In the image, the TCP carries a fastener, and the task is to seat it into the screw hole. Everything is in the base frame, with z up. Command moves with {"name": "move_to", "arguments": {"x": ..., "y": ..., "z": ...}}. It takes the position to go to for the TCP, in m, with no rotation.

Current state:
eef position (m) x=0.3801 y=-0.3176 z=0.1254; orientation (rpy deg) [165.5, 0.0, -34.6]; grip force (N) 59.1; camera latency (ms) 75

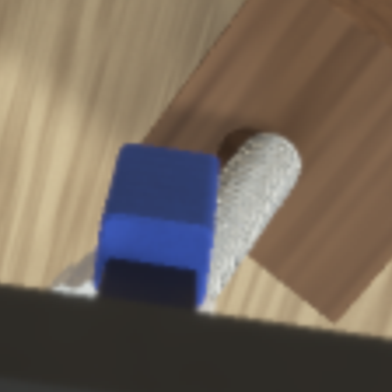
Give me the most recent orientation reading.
[165.5, 0.0, -34.6]
